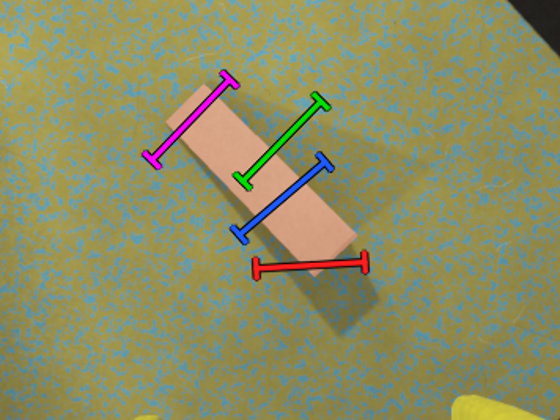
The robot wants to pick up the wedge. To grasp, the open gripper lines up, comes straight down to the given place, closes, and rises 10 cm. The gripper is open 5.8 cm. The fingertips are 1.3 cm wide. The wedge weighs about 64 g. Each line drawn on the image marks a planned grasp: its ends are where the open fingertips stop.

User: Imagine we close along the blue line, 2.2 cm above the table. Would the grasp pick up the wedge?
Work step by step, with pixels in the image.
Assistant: Open fingertips: (239, 234) and (325, 162)
Way in: clear.
The fingers overlap it by 0.9 cm from their tips.
Width at the pads: 2.9 cm
Once gripped, the pads press on it head-on.
Weight: about 64 g
Center of mass: (277, 197), 0.2 cm horizontally from the middle of where it's gripped
The pads can hold that.
Answer: Yes
